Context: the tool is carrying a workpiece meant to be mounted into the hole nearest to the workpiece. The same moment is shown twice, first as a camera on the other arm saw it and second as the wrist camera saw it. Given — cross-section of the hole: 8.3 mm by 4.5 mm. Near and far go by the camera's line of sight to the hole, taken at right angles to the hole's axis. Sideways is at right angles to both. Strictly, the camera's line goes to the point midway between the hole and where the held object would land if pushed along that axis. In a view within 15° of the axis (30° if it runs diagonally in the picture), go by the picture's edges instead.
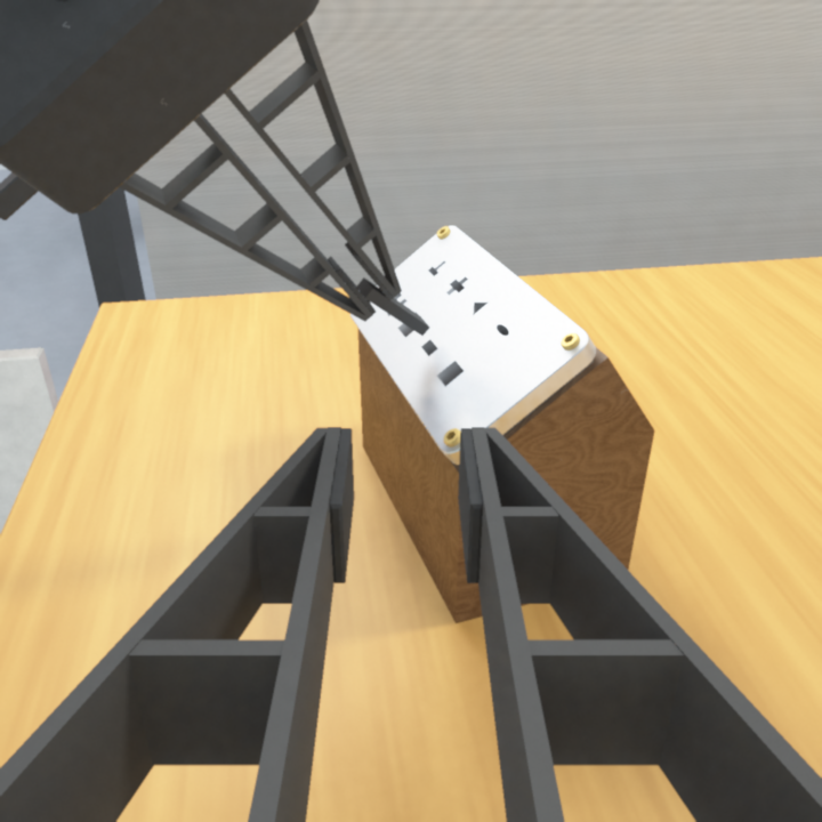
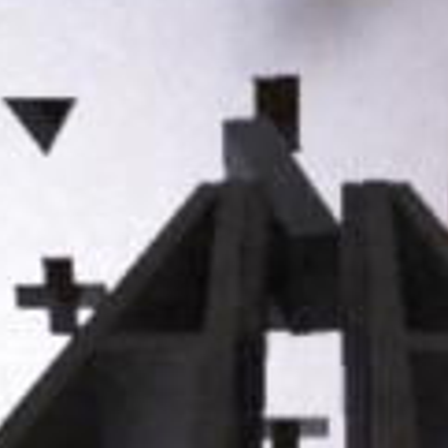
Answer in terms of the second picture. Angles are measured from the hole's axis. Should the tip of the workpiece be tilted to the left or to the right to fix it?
The tip should be tilted to the right.

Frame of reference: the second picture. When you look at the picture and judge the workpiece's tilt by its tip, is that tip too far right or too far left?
The tip is too far left.

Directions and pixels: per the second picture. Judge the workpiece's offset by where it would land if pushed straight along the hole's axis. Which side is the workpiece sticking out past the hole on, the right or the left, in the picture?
left

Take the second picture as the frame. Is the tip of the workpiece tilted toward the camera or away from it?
away
